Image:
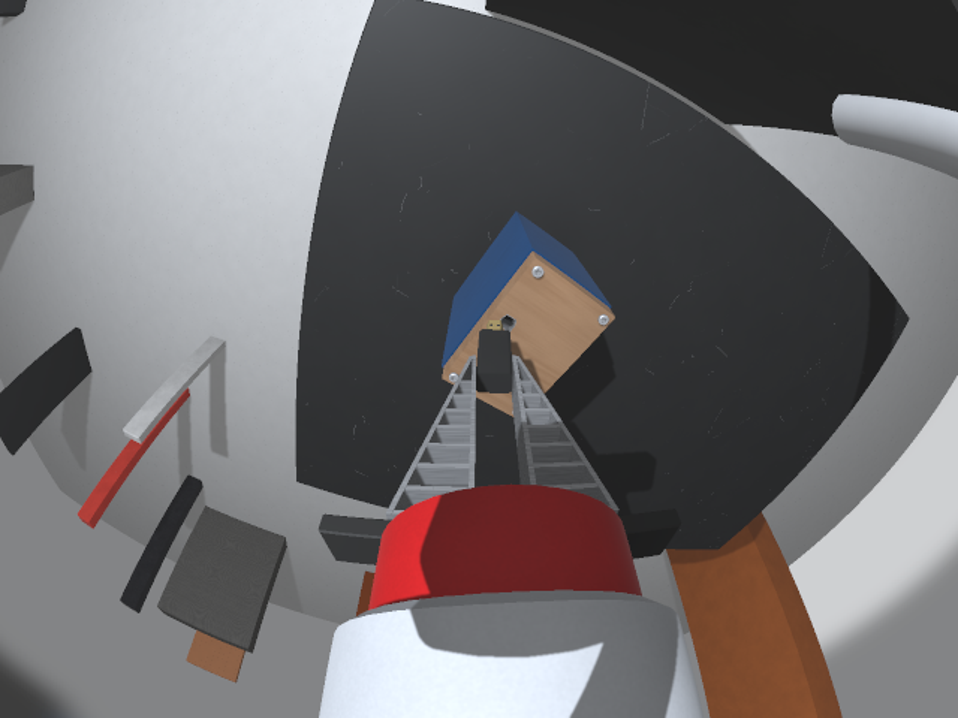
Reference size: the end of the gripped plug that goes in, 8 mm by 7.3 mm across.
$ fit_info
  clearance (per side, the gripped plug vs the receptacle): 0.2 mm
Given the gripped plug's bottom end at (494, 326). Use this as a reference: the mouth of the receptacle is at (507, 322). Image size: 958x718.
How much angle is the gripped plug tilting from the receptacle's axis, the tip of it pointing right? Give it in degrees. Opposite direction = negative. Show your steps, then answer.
Tip at (494, 326)
30 mm back along its center line: (494, 358)
If it were straight, that would be at (496, 358)
The difference has a component of 1.9 px left
At about 2.3 px/mm, that's 1.9 / 2.3 = 0.8 mm
Its back end leans asin(0.8 / 30) = 2° that way, so its tip points right
Final answer: 2

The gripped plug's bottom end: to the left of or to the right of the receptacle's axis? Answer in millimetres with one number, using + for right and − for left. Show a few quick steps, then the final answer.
Tip at (494, 326), receptacle at (507, 322)
Gap along the axis ≈ 25.2 mm
Pushed straight in, it lands at (493, 305)
Its miss has a component of 12.4 px left
Scale that way ≈ 1.77 px/mm
Offset = 12.4 / 1.77 = 7.0 mm
Final answer: -7.0

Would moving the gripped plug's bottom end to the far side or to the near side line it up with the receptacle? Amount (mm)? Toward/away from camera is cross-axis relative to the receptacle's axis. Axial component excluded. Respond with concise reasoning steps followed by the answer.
Tip at (494, 326), receptacle at (507, 322)
Gap along the axis ≈ 25.2 mm
Pushed straight in, it lands at (493, 305)
Its miss has a component of 18.5 px to the near side
Scale that way ≈ 1.59 px/mm
Offset = 18.5 / 1.59 = 11.6 mm
Final answer: Far side, 11.6 mm

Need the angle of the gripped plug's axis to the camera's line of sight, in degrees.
28°

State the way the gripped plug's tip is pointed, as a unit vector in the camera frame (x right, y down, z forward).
[0.04, -0.55, 0.84]
